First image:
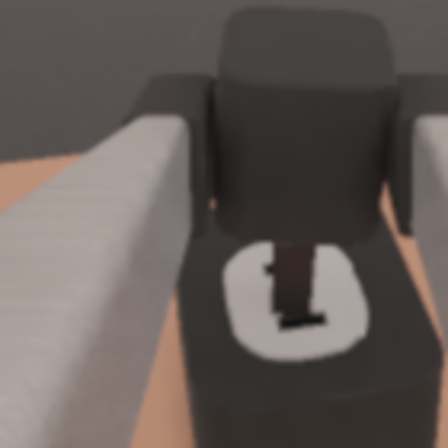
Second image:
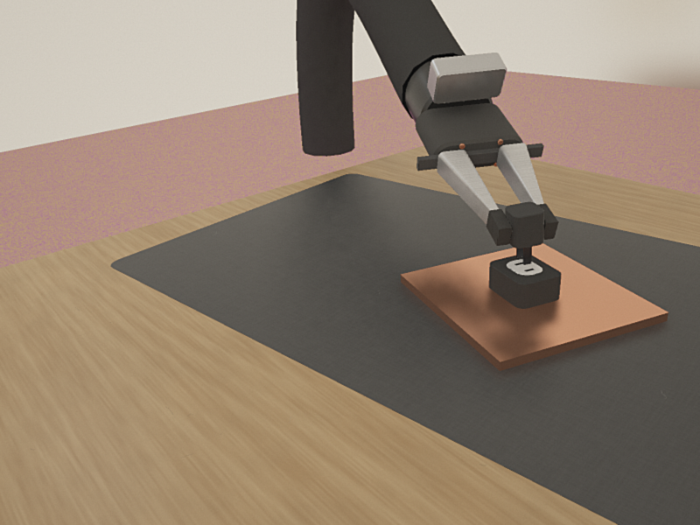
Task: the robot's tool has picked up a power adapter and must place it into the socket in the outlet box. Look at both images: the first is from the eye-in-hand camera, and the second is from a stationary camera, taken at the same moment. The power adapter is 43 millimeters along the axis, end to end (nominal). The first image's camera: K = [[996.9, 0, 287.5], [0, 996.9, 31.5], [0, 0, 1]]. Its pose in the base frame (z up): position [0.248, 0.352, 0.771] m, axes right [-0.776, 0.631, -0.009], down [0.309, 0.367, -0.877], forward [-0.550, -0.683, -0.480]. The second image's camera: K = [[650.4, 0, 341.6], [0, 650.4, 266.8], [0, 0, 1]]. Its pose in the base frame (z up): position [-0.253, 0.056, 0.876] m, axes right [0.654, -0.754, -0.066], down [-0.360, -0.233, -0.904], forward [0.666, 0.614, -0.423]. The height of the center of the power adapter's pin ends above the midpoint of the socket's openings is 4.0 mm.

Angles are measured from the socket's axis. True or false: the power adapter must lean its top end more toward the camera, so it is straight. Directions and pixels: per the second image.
False
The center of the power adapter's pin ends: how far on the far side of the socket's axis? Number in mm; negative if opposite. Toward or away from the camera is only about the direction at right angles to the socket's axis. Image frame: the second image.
3
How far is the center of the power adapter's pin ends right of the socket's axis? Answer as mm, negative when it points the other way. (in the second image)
-1
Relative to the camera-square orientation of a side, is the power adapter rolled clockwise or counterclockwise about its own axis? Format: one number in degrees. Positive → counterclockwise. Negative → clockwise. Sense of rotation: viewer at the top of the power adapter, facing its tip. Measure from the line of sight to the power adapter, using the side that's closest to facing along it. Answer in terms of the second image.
24
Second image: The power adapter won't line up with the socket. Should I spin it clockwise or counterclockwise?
Spin it 12° counterclockwise.
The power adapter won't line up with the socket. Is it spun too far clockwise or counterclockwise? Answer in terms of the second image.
It's spun 12° too far clockwise.
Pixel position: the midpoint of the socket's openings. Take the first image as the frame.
(294, 293)
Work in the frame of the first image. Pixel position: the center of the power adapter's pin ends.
(290, 286)
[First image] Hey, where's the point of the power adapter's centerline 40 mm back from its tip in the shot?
(305, 63)
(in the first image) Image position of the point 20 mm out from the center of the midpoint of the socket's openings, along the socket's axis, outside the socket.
(293, 195)
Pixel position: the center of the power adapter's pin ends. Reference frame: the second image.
(523, 260)
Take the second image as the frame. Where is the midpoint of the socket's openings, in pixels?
(524, 266)
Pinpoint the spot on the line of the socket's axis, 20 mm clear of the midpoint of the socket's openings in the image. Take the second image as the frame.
(525, 242)
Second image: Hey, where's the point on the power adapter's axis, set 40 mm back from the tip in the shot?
(524, 213)
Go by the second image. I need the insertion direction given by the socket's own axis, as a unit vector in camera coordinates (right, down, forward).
[0.07, 0.90, 0.42]
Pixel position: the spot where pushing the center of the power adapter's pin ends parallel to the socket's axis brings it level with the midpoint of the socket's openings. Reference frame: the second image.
(523, 265)
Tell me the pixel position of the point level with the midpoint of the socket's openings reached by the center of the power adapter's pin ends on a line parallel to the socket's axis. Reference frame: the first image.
(290, 305)
